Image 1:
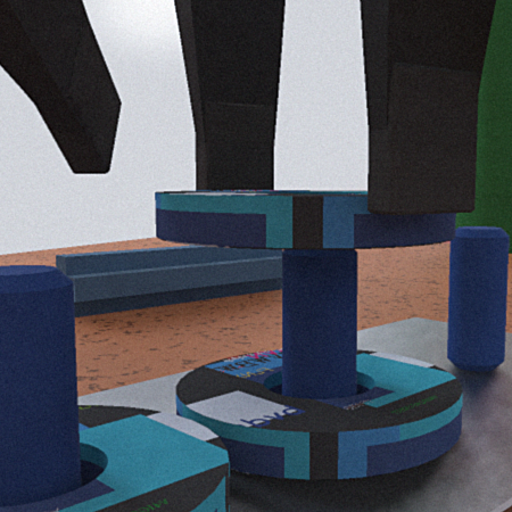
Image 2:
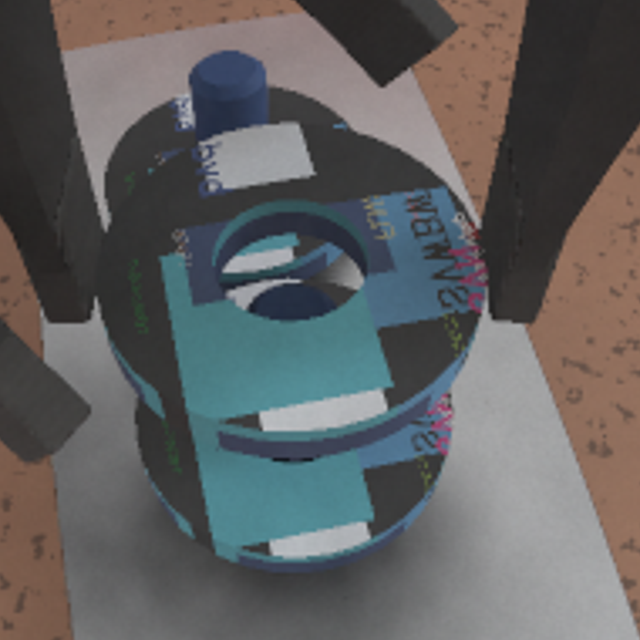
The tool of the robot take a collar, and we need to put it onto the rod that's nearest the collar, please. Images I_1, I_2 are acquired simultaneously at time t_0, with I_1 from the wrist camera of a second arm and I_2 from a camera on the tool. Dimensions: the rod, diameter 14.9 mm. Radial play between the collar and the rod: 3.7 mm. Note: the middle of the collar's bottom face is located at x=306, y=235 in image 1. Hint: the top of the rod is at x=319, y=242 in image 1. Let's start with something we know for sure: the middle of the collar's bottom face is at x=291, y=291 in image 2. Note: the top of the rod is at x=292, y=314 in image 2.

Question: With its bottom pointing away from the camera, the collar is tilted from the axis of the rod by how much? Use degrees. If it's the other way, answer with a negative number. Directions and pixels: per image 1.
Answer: 0

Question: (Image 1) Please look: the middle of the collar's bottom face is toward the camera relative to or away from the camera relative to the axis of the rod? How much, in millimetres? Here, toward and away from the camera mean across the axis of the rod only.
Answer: 1.9 mm toward

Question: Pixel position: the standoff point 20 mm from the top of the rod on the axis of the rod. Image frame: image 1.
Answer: x=320, y=138

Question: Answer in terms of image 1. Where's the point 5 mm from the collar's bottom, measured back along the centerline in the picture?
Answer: x=306, y=209

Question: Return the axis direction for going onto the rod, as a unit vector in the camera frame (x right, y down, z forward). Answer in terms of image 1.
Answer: [-0.01, 0.99, 0.12]

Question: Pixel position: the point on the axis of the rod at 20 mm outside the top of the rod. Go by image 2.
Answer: x=290, y=227

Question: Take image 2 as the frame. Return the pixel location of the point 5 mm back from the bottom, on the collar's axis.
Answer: x=290, y=270

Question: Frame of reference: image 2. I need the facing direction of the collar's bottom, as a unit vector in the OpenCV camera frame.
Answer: [0.00, 0.46, 0.89]

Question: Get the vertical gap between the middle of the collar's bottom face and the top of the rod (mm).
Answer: 1.5

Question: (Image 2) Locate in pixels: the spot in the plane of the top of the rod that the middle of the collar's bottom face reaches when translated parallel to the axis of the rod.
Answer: x=291, y=297

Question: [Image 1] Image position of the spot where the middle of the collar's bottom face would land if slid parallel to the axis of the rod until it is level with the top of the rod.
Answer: x=306, y=243

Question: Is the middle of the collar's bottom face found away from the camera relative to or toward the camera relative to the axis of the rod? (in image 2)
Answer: Away

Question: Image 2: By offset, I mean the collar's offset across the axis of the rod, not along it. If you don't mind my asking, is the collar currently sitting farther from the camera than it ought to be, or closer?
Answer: farther
